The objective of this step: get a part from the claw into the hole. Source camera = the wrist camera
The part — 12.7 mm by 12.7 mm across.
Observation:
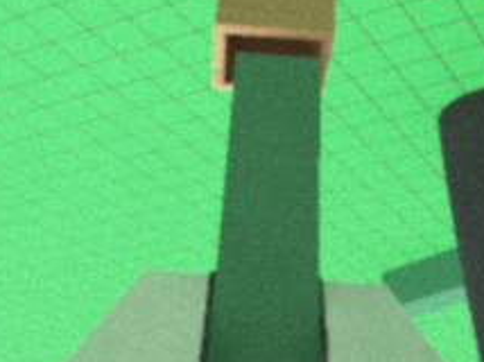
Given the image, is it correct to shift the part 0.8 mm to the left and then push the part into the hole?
Yes. It's already straight, so go ahead.
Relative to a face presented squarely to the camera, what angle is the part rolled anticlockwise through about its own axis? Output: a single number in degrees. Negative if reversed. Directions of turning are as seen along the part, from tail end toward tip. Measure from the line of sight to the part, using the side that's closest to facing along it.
-2.5
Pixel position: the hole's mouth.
x=271, y=63
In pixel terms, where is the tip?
x=275, y=76
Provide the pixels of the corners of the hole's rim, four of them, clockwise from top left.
x=226, y=34, x=322, y=41, x=312, y=90, x=223, y=84
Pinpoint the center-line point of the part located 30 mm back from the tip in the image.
x=265, y=280
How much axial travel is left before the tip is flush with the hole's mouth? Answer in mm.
2.2 mm
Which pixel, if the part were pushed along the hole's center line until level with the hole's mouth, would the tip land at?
x=276, y=64
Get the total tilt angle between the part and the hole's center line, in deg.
0.1°
